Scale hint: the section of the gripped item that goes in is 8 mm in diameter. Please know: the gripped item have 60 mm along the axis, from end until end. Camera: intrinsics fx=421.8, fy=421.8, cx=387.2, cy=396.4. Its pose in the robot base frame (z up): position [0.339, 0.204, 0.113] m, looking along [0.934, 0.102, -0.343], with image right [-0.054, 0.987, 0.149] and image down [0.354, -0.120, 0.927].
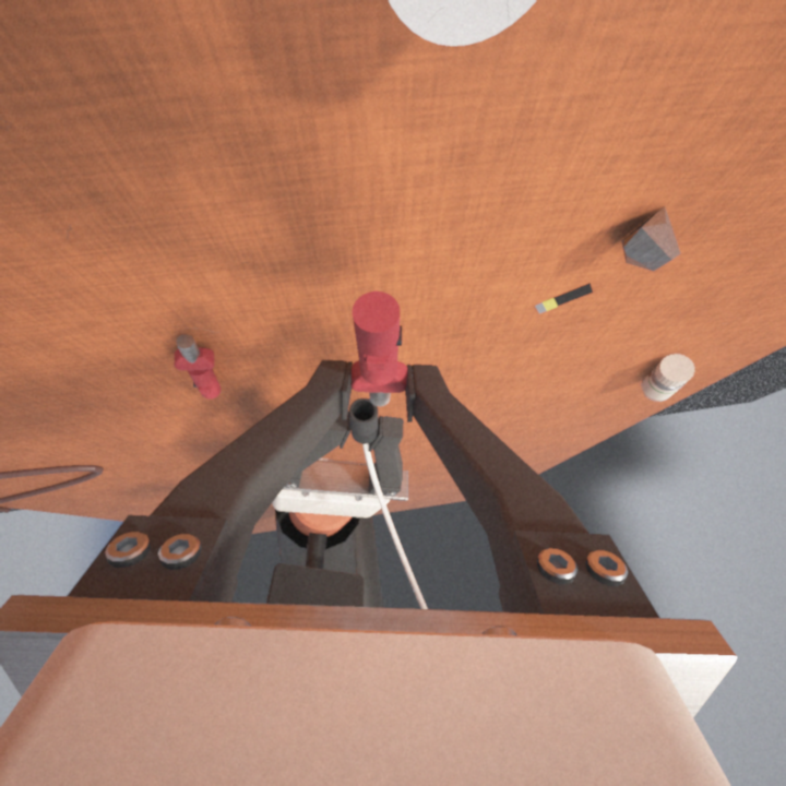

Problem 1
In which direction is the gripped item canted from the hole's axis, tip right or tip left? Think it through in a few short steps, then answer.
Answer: Tip at (379,396)
50 mm back along its center line: (377,331)
If it were straight, that would be at (384,317)
The difference has a component of 7.3 px left
At about 3.7 px/mm, that's 7.3 / 3.7 = 2.0 mm
Its rear end leans asin(2.0 / 50) = 2° that way, so its tip points right
=> Right
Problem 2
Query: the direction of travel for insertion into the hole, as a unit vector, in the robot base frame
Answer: [1.00, 0.00, 0.08]
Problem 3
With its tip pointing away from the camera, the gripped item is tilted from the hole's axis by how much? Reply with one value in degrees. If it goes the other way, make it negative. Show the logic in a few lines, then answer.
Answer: If it were straight, the gripped item would be seen about 26° from end-on
It's seen about 21° from end-on
Its rear end leans 26 - 21 = 5° towards the camera, so its tip points away from the camera
=> +5
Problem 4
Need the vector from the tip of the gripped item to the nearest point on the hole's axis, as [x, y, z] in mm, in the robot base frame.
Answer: [0.0, -6.4, 0.4]
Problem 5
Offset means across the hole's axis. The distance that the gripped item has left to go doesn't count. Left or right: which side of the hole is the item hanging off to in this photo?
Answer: right
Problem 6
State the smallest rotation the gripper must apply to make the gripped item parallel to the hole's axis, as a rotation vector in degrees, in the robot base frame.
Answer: [0, -5, -3]
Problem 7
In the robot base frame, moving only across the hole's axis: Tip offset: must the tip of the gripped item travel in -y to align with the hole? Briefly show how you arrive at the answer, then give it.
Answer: Move right ≈ -6.2 mm, along [-0.01, 0.99, 0.15]
Move away from the camera ≈ -1.3 mm, along [0.08, 0.15, -0.99]
y: -6.2 × 0.99 + -1.3 × 0.15 = -6.3 mm
=> Yes
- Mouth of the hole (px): (363,410)
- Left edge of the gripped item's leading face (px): (369,396)
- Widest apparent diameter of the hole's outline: 23 px
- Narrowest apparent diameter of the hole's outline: 21 px
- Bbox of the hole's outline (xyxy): [352, 400, 375, 421]
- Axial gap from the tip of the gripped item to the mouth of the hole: 10.2 mm
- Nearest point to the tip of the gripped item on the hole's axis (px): (363,399)
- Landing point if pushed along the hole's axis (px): (379,407)
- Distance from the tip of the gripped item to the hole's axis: 6.4 mm
